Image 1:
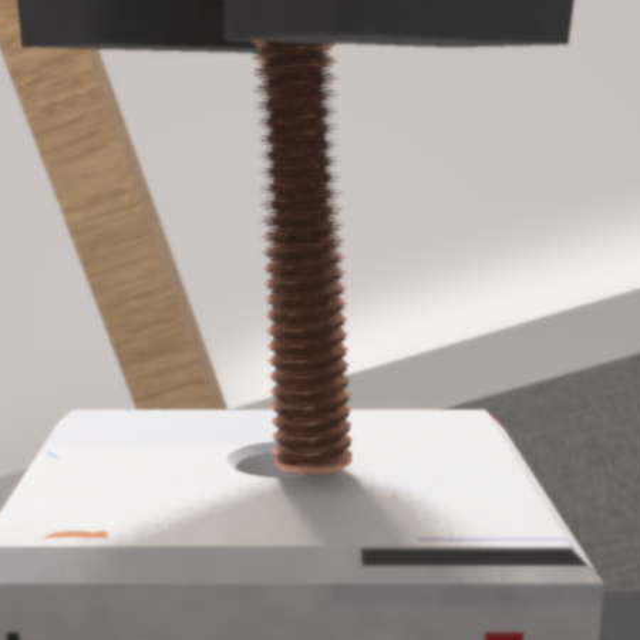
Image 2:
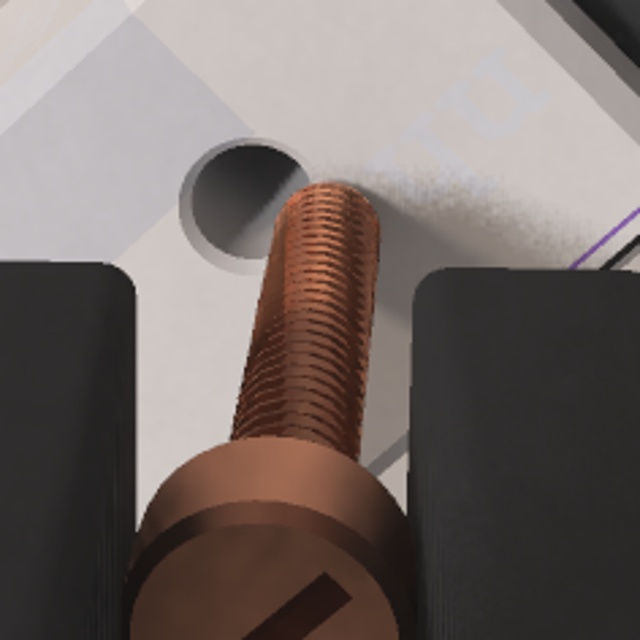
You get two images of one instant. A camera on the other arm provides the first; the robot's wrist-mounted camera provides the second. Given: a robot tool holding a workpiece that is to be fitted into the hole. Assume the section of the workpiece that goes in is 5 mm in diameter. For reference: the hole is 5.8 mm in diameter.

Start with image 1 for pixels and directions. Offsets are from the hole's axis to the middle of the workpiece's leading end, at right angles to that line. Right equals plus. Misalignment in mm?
2 mm
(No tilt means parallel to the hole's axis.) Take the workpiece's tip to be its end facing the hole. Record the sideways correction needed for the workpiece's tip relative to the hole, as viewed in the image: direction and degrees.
Left, 3°
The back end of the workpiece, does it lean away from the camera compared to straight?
Yes
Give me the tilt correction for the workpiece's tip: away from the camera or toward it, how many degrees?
Away from the camera, 4°
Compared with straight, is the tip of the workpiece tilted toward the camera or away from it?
The tip is tilted 4° toward the camera.
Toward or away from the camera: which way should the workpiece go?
Away from the camera
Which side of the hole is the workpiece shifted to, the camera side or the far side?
The camera side, 3 mm.
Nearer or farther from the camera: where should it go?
farther
